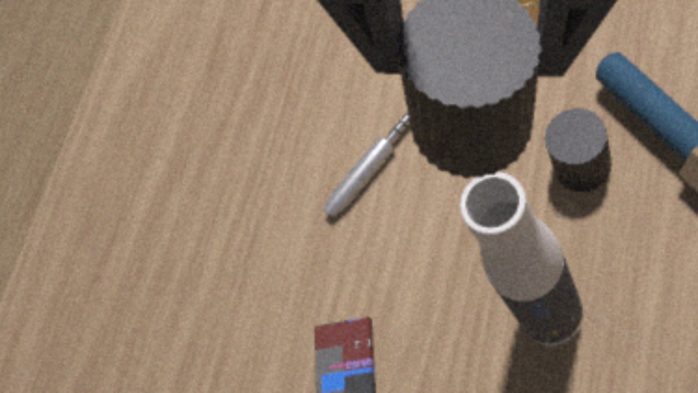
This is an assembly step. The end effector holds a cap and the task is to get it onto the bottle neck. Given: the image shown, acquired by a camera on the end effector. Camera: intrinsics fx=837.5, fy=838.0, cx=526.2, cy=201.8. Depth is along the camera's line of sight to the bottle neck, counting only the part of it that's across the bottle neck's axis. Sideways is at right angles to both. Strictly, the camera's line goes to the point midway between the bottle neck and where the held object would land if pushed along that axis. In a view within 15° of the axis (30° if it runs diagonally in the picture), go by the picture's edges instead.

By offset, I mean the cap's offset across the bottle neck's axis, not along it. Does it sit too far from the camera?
No.

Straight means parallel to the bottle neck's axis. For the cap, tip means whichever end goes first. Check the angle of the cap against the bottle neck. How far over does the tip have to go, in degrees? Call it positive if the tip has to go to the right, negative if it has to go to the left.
+10.8°

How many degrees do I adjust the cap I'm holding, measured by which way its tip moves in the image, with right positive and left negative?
10.8°

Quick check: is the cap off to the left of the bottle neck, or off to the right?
It's off to the right.

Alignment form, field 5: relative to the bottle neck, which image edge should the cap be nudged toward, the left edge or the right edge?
Left edge
